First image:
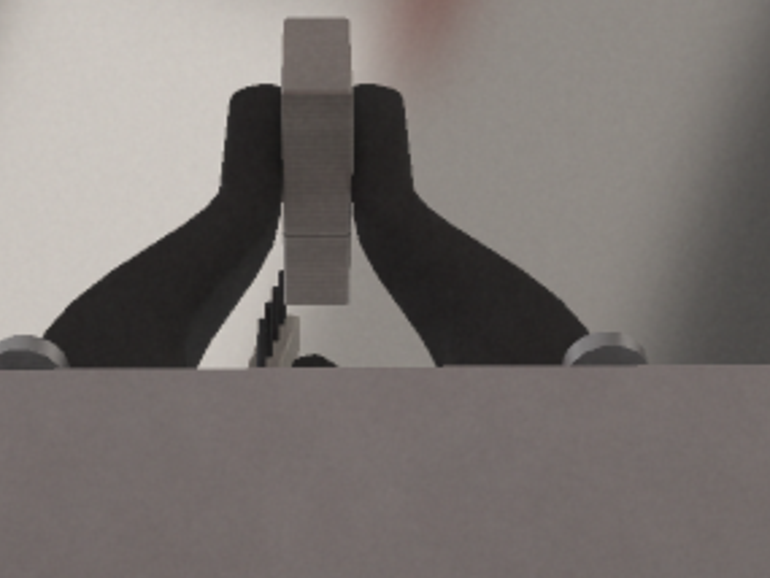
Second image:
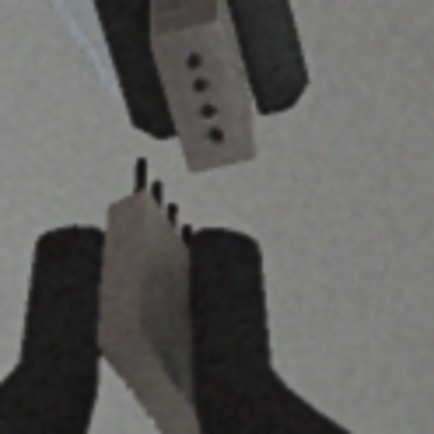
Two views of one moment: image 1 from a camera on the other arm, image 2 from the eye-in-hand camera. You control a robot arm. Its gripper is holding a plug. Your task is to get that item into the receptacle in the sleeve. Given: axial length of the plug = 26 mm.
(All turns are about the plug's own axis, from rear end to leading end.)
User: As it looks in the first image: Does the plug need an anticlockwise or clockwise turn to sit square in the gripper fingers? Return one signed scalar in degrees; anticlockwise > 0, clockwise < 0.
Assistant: 31

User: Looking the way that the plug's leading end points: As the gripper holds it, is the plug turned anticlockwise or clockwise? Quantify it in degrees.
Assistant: 31° anticlockwise

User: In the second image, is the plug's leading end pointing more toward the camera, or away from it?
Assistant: Away

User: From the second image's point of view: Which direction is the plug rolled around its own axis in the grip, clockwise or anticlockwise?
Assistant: Anticlockwise

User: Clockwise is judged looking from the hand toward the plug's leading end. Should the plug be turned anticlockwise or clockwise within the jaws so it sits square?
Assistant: Clockwise
